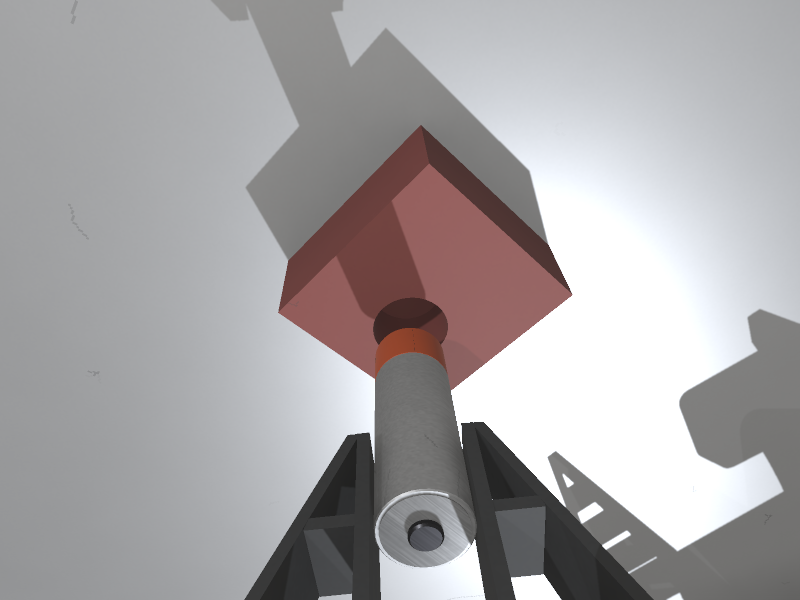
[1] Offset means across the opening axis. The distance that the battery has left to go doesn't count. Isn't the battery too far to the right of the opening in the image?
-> No
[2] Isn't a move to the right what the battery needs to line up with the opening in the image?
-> Yes
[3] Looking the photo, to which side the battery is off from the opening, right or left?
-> Left
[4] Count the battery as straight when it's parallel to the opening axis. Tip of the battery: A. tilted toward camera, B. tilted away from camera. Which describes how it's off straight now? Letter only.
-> B
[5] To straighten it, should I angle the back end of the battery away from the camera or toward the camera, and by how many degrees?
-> Away from the camera, 10 degrees
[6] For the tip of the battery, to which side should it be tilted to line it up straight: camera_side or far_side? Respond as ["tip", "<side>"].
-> ["tip", "camera_side"]
